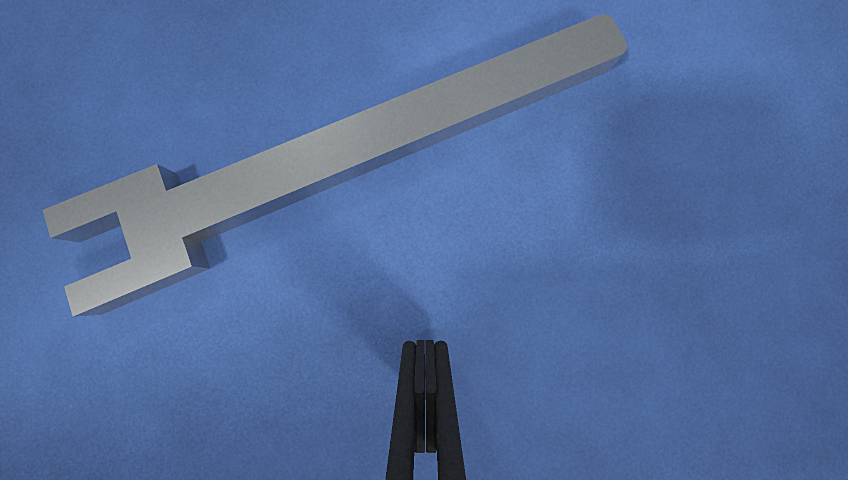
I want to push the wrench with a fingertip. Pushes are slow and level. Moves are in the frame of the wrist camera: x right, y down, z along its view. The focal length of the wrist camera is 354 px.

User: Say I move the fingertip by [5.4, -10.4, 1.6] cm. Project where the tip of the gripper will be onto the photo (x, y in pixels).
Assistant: [598, 9]

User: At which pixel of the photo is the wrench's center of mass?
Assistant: [330, 157]

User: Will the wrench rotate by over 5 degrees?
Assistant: Yes.

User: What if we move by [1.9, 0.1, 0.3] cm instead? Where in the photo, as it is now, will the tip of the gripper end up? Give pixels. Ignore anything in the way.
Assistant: [494, 365]

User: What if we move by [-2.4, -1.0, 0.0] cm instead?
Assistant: [333, 327]

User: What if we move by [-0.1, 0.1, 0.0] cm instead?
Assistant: [420, 368]

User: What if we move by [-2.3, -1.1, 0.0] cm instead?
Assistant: [338, 324]
